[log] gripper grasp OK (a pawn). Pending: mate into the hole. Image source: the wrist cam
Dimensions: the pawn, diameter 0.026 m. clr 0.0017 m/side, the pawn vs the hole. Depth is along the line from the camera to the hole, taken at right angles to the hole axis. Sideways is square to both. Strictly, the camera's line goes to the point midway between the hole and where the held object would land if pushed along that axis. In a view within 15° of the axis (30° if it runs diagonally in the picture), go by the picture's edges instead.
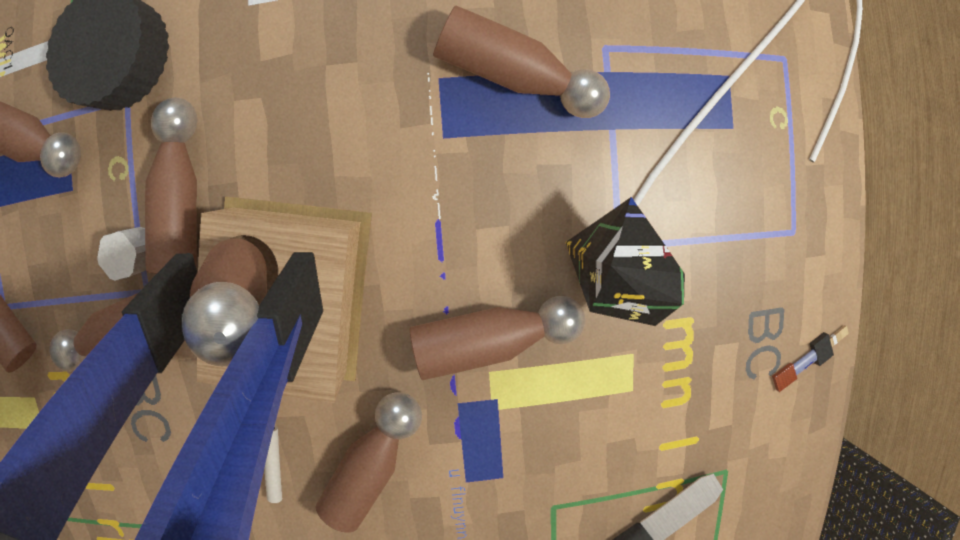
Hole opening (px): (245, 270)
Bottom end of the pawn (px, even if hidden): (235, 270)
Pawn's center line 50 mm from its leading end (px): (227, 304)
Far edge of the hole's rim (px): (217, 285)
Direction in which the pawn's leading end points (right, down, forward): [-0.38, -0.21, 0.90]
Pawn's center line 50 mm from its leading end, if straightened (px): (183, 297)
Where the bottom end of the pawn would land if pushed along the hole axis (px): (240, 267)

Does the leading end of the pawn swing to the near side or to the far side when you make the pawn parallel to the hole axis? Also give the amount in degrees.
Near side, 13.9 degrees

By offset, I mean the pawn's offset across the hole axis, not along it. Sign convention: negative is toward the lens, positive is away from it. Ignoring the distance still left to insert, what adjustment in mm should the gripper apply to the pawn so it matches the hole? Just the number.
-1.4

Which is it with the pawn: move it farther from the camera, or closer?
Move it closer to the camera, 1.4 mm.

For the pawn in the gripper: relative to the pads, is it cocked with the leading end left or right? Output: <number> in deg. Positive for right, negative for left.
-22.4

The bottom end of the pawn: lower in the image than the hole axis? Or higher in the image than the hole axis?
Higher

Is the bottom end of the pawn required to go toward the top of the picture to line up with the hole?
No

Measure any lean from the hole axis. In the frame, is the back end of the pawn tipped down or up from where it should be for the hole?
down
